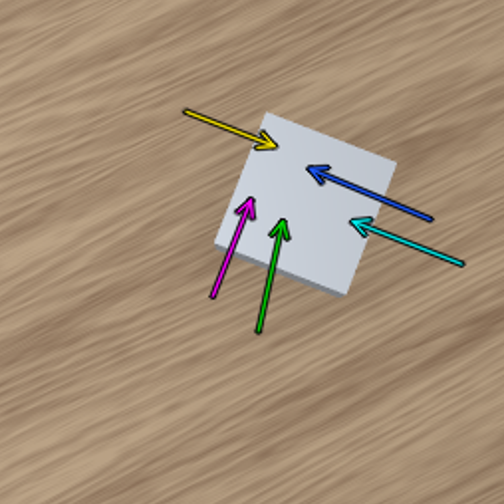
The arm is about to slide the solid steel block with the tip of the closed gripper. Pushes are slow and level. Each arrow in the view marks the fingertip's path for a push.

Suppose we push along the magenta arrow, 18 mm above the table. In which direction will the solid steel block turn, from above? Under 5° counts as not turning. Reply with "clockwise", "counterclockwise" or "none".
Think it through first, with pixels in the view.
The push goes from [212, 296] to [250, 200].
In the view, it goes mostly up.
The center of mass is at [303, 207].
The push's line passes left of the center of mass.
Pushing up, left of the center of mass, turns it clockwise.
Answer: clockwise
